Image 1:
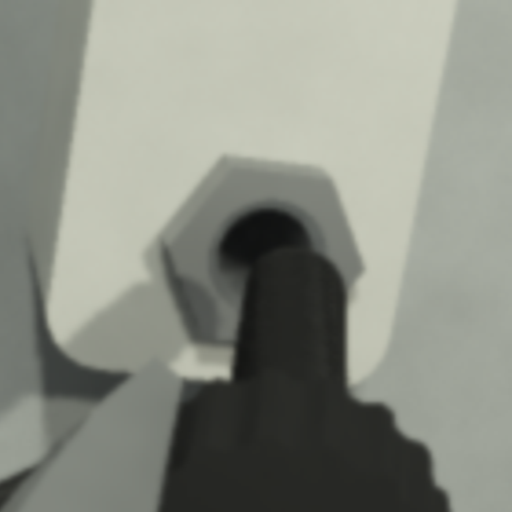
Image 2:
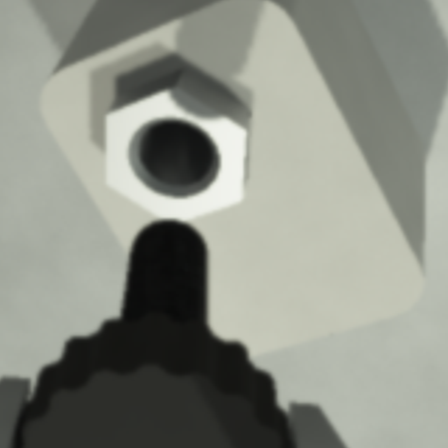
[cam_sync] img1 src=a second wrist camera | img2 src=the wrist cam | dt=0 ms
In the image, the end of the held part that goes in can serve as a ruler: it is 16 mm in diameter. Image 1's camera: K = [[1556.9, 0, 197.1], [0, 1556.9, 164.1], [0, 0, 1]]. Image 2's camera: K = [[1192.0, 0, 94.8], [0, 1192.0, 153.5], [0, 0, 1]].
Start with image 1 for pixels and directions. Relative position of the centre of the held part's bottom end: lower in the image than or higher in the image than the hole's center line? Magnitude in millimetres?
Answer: 4.8 mm higher
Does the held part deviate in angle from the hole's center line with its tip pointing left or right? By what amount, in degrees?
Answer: 15° right
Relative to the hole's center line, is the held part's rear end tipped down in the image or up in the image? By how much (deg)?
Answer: 5° down
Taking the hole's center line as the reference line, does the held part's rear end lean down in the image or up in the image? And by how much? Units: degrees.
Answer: 5° down
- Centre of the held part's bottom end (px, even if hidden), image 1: [295, 292]
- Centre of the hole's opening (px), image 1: [267, 258]
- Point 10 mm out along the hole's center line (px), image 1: [280, 276]
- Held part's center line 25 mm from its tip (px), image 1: [290, 363]
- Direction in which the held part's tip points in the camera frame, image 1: [0.09, -0.31, 0.95]
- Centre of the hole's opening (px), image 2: [174, 158]
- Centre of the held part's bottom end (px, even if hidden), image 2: [169, 253]
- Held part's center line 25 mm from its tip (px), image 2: [165, 308]
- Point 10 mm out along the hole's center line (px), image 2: [165, 181]
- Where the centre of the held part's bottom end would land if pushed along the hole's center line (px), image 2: [197, 168]
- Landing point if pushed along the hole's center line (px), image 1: [251, 233]
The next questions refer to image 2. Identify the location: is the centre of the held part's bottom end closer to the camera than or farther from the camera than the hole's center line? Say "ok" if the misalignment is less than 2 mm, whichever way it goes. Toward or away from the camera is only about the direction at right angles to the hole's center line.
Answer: ok
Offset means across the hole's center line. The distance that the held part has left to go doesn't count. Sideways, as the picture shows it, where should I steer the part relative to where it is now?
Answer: Further left
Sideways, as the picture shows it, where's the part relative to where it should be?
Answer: Too far right
